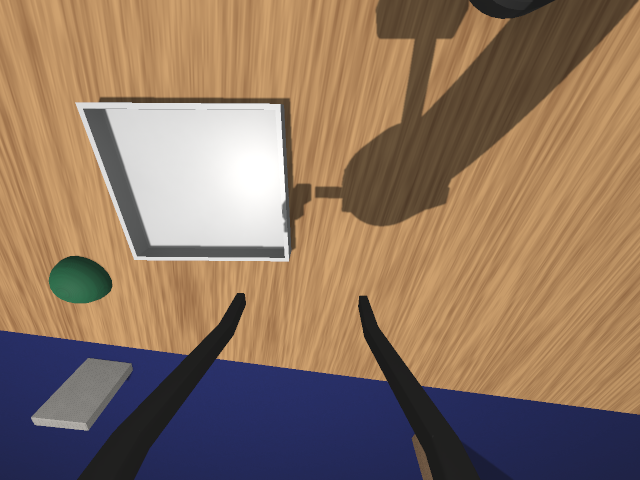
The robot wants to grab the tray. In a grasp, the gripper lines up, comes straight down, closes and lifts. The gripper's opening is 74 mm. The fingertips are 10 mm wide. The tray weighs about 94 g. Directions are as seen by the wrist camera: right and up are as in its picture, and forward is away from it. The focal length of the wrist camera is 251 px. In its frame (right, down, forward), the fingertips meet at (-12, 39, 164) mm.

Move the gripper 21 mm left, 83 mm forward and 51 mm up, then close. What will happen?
It's held firmly, and lifts cleanly.

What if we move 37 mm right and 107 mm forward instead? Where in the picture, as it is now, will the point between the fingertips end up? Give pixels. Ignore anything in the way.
(343, 276)

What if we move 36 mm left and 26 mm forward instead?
(256, 292)

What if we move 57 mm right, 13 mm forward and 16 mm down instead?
(384, 318)

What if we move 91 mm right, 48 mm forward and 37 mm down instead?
(413, 329)

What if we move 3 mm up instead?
(302, 294)

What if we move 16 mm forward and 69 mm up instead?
(303, 199)

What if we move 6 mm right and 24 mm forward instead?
(312, 292)

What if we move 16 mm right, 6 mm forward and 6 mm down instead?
(326, 306)
